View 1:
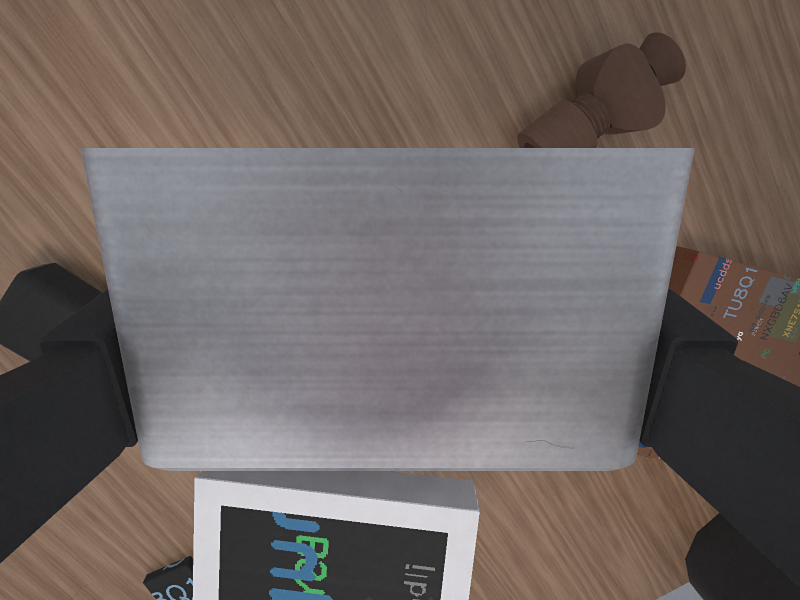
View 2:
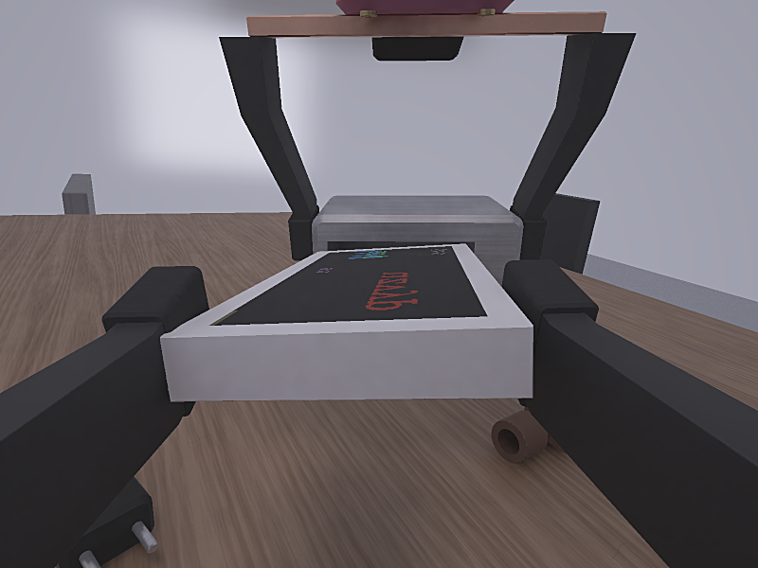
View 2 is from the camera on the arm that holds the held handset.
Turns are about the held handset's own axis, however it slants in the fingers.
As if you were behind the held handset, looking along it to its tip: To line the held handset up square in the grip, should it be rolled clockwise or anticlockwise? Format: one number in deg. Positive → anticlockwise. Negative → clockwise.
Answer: -3
